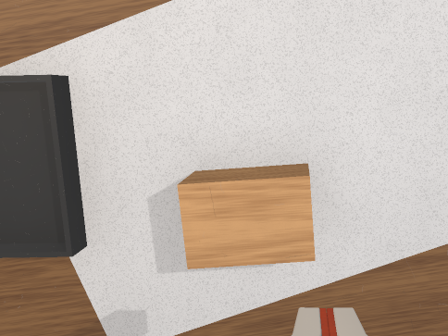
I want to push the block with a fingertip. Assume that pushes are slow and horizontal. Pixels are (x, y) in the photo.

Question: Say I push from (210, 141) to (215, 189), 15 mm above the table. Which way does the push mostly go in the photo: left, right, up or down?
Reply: down

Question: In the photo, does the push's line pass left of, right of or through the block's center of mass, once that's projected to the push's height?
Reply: Left of it

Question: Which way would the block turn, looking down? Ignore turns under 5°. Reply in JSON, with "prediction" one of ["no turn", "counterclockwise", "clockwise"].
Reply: {"prediction": "counterclockwise"}
